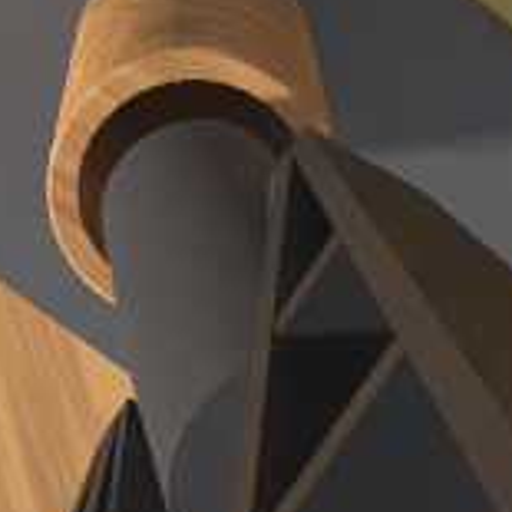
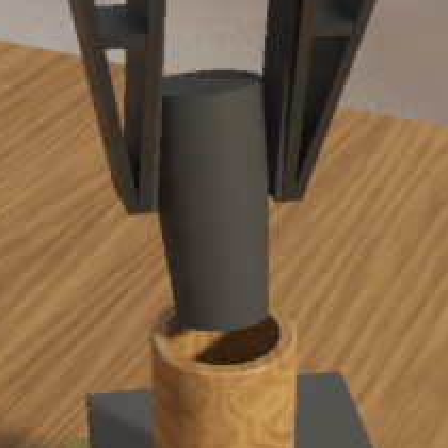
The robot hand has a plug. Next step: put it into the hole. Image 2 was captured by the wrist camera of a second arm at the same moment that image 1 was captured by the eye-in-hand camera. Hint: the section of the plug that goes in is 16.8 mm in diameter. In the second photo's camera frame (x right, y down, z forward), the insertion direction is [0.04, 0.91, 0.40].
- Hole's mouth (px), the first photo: (193, 191)
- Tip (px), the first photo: (194, 205)
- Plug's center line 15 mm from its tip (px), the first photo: (239, 301)
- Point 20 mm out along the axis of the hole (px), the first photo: (194, 292)
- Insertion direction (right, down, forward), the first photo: [-0.03, -0.26, 0.97]
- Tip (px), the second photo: (222, 314)
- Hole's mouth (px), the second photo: (222, 331)
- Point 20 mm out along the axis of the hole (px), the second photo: (221, 216)
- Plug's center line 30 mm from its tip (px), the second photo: (205, 122)
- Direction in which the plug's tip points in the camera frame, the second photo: [0.10, 0.98, 0.20]
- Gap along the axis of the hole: 0.31 cm
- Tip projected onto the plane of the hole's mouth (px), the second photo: (222, 331)
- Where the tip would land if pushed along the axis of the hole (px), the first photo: (194, 191)
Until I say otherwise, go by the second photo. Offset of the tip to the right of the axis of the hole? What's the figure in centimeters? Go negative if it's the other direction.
0.00
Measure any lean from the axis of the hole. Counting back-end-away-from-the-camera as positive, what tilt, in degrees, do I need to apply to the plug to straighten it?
-12.1 degrees
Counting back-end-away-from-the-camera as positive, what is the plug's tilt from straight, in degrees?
12.1 degrees
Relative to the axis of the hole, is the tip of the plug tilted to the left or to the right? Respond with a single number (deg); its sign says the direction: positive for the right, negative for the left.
4.2
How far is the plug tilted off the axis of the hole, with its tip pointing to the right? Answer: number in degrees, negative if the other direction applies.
4.2
